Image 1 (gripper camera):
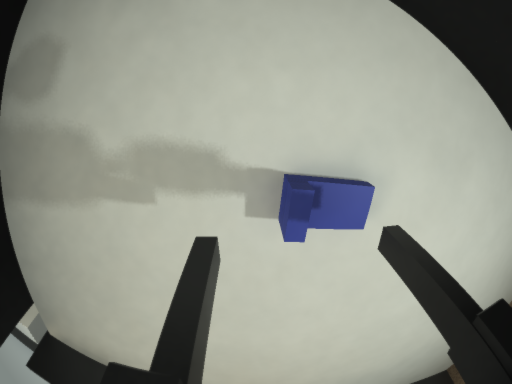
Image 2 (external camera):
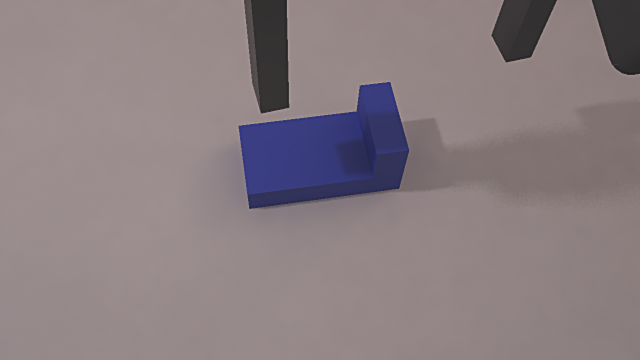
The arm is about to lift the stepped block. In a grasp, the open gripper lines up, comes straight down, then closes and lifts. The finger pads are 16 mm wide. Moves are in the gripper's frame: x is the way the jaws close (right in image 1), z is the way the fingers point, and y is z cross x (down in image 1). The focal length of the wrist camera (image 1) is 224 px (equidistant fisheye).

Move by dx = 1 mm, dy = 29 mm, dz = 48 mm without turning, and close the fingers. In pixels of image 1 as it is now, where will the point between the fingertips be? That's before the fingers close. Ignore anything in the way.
(291, 241)

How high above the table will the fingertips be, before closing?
18 mm

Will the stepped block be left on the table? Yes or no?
Yes
